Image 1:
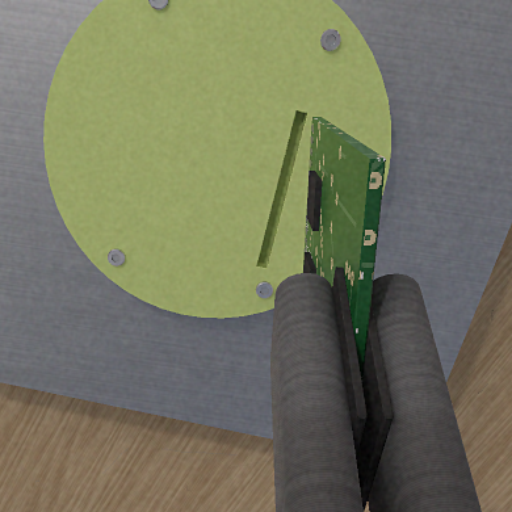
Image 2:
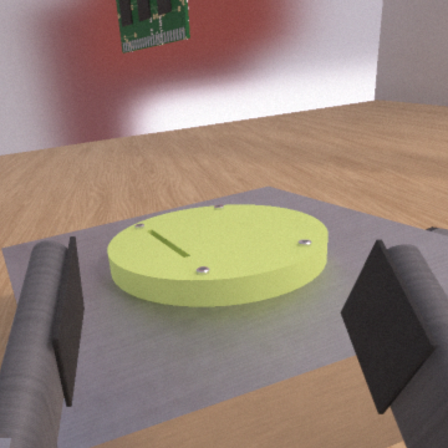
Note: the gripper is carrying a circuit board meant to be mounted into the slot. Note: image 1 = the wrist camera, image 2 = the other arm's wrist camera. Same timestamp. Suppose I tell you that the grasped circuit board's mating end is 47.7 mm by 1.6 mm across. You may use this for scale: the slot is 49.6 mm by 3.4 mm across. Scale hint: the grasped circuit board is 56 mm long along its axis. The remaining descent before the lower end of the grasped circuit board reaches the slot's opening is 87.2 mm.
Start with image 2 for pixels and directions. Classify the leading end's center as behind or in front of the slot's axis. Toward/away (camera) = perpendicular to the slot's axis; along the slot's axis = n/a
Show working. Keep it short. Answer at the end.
Leading end at (153, 46), slot at (166, 242)
Gap along the axis ≈ 87.2 mm
Pushed straight in, it lands at (172, 244)
Its miss has a component of 2.8 px toward the viewer
Scale that way ≈ 0.67 px/mm
Offset = 2.8 / 0.67 = 4.2 mm
Answer: In front
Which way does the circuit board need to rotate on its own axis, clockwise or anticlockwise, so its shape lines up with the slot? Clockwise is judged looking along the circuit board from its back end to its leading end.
Clockwise
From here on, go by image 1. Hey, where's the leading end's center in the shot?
(308, 248)
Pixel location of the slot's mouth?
(280, 193)
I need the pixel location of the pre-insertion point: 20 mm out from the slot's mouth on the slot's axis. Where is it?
(285, 206)
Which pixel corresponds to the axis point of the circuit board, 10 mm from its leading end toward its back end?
(313, 263)
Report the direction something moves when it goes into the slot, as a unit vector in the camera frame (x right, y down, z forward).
[0.04, -0.41, 0.91]
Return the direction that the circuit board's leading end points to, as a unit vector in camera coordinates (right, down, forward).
[0.04, -0.41, 0.91]
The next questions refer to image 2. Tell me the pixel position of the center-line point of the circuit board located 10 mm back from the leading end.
(150, 18)
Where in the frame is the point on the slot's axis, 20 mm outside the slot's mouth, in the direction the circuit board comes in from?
(162, 203)
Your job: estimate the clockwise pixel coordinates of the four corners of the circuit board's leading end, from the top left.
(123, 53), (186, 38), (189, 38), (126, 52)
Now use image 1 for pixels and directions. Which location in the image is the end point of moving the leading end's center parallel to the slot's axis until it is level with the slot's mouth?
(281, 176)
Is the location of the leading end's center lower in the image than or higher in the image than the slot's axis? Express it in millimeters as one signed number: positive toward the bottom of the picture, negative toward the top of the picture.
-5.2
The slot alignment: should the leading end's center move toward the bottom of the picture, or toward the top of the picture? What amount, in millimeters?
5.2 mm down
